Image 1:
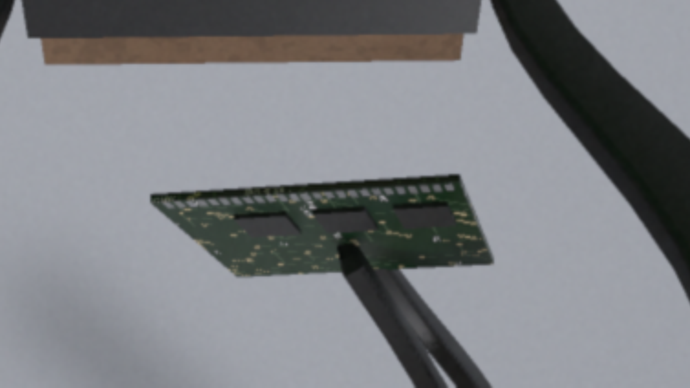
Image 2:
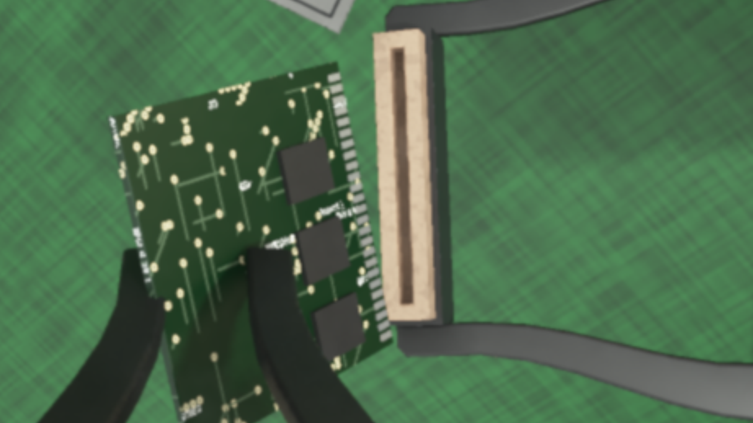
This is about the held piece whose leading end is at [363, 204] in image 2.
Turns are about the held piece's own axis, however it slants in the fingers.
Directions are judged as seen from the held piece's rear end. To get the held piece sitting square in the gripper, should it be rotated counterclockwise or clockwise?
clockwise
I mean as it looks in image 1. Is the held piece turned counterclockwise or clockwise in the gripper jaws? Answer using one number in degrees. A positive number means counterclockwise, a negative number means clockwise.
-17
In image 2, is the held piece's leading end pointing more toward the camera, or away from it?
away
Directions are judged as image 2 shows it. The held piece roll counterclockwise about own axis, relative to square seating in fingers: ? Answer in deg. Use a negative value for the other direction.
17
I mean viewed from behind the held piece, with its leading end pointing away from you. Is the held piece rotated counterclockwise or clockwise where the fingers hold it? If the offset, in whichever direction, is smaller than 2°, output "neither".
counterclockwise
